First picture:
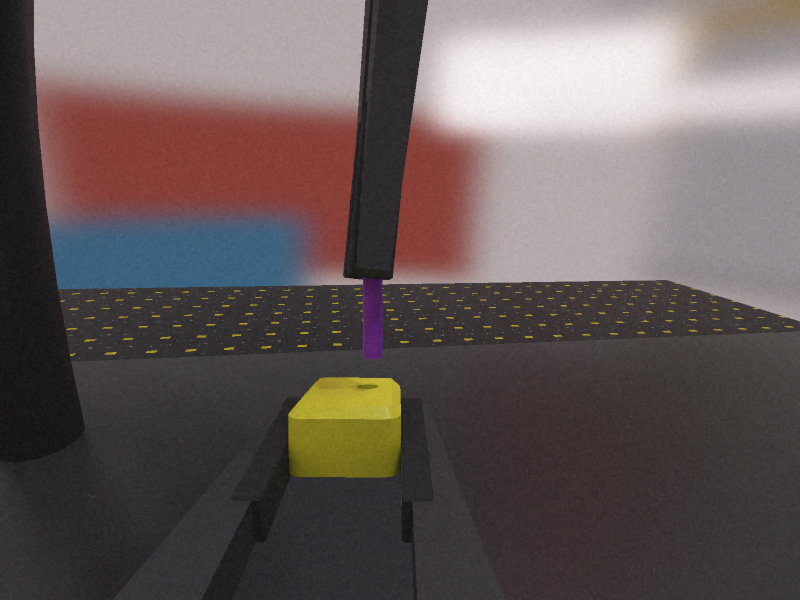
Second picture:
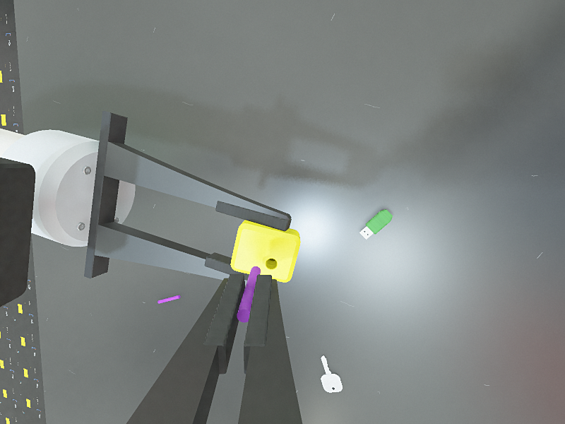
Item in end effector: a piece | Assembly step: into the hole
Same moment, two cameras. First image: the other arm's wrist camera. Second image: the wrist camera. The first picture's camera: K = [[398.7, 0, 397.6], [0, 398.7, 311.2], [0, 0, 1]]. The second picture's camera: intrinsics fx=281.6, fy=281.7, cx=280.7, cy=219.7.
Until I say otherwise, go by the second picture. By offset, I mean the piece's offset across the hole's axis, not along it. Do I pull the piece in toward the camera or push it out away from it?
Pull it in toward the camera, 1.9 mm.
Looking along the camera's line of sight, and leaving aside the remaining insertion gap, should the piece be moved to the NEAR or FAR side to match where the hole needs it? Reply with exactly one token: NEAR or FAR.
NEAR
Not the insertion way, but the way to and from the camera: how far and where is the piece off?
1.9 mm too far from the camera
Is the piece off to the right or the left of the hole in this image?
The left
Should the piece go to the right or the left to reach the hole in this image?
The right
